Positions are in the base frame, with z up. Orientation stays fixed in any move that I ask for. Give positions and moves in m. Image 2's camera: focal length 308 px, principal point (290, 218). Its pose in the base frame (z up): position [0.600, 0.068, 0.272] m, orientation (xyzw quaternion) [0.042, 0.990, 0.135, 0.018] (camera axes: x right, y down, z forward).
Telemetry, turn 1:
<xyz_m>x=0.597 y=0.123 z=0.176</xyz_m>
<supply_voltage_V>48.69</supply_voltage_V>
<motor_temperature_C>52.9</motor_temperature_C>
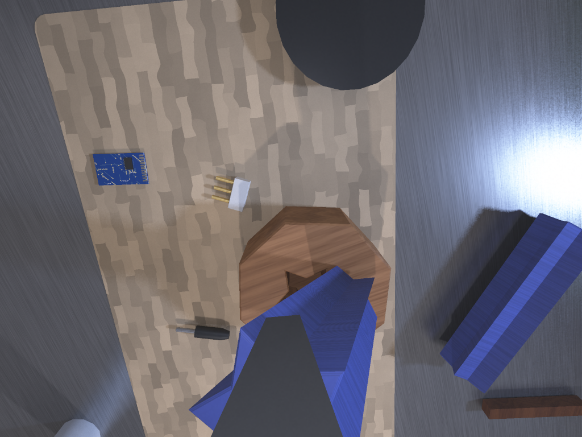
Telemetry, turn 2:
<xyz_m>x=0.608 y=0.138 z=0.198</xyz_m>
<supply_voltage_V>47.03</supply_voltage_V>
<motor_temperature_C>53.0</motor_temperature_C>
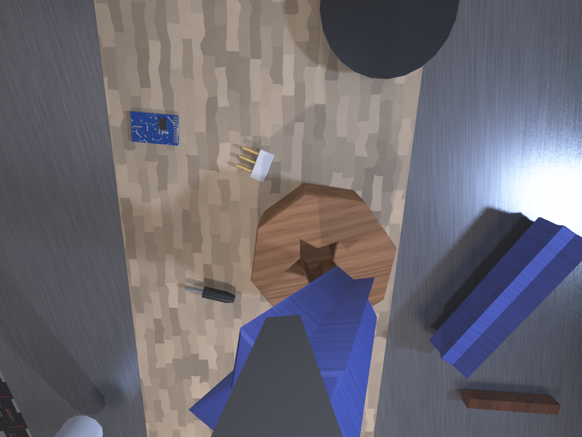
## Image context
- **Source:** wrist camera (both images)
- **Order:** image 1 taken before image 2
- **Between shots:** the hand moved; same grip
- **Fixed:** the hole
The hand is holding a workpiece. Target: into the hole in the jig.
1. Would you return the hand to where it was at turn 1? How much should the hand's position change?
x=-0.011 y=-0.015 z=-0.022
